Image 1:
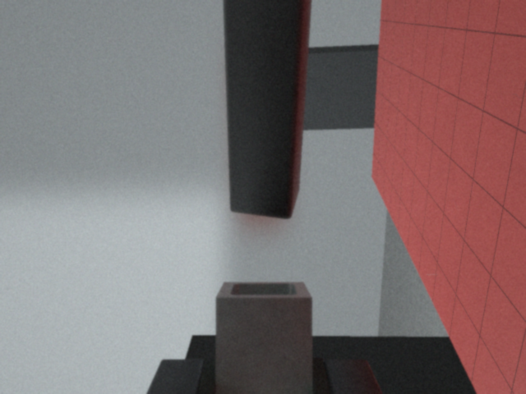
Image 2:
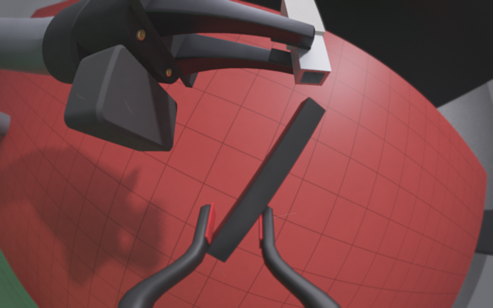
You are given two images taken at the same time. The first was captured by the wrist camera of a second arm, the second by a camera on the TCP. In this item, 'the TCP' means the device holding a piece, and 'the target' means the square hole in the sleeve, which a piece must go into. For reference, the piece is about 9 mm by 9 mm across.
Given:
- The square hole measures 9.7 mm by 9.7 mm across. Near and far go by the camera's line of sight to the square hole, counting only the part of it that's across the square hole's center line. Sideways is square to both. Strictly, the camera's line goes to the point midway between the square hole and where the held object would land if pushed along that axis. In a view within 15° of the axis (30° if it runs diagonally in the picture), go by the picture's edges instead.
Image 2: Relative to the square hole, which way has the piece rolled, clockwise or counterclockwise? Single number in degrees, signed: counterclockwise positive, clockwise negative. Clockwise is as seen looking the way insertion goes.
-12
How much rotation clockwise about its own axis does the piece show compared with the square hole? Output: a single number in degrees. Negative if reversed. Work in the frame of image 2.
12
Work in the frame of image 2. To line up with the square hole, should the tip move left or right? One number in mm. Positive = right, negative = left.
1.5
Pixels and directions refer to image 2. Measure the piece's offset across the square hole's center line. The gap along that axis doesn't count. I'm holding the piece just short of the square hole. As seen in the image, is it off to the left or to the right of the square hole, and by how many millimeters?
To the left, 1.5 mm
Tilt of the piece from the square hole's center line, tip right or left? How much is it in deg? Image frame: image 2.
32 degrees right
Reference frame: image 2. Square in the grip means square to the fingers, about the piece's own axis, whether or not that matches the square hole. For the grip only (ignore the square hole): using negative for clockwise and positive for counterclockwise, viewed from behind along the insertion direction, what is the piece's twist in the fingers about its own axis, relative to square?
-12°
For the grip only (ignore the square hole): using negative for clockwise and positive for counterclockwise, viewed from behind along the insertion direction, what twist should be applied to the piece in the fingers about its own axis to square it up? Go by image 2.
12°
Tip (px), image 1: (265, 198)
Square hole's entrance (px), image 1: (263, 288)
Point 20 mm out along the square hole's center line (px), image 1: (263, 158)
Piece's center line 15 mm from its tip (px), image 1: (267, 103)
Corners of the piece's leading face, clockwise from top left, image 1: (244, 180), (300, 187), (290, 219), (228, 211)
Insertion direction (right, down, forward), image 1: [0.00, 1.00, -0.02]
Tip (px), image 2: (313, 106)
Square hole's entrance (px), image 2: (312, 77)
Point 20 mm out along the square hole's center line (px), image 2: (318, 120)
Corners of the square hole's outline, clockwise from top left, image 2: (304, 71), (326, 72), (319, 83), (299, 82)
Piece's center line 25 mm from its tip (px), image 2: (281, 157)
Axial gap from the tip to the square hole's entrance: 13.7 mm
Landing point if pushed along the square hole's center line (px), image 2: (309, 78)
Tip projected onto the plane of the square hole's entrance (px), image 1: (266, 290)
